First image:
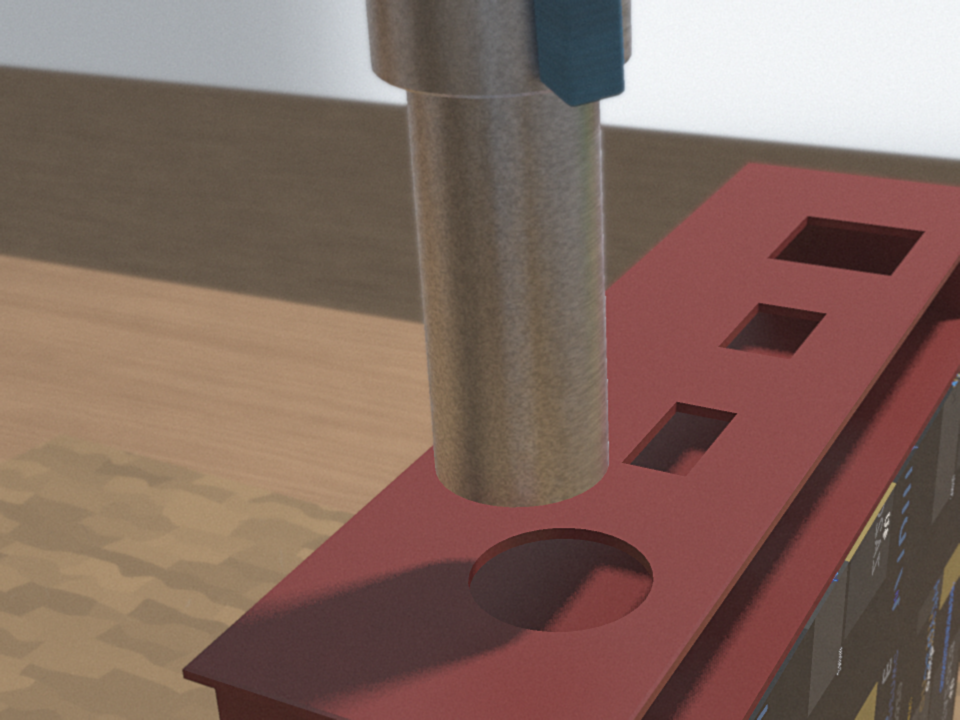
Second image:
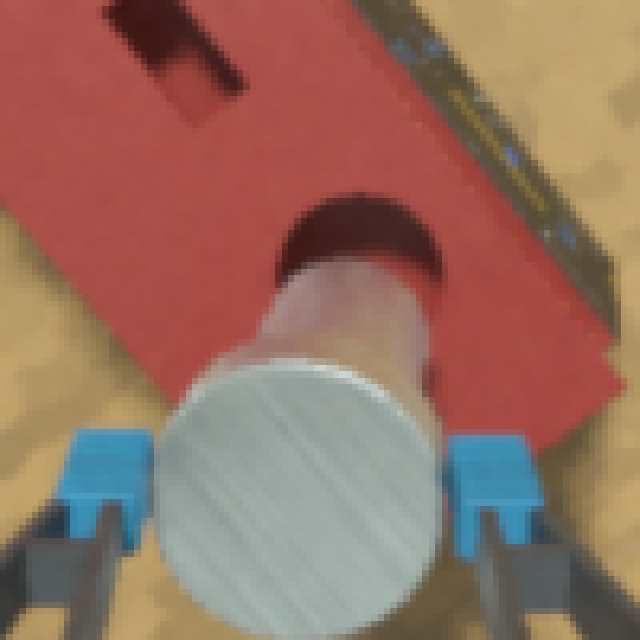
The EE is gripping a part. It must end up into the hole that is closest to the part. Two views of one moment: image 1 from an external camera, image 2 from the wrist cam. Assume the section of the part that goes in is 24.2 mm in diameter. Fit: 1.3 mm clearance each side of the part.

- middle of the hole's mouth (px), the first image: (560,577)
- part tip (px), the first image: (521,461)
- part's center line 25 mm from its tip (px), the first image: (513,297)
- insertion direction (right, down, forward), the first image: [0.06, 0.90, 0.44]
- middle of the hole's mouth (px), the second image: (360,277)
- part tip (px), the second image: (346,340)
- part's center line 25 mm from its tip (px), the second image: (331,388)
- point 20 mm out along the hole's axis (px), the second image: (350,307)
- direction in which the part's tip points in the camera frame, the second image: [0.08, -0.29, 0.95]
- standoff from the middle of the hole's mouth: 20.4 mm
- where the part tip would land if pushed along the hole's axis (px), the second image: (357,307)
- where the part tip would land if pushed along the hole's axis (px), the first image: (528,584)

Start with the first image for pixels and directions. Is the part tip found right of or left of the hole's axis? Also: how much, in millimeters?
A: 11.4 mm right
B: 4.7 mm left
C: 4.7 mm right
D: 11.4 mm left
B

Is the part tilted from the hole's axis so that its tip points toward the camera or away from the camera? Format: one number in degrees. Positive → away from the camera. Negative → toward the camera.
0.0

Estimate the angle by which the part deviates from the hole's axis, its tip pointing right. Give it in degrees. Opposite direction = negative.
0.0

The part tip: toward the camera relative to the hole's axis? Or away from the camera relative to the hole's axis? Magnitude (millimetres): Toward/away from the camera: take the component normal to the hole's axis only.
1.5 mm toward

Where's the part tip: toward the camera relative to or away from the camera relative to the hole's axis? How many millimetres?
1.5 mm toward

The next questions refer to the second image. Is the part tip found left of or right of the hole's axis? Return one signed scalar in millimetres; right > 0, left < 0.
-0.4

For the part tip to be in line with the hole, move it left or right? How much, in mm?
0.4 mm right

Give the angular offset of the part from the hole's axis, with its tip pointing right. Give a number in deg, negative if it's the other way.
0.0
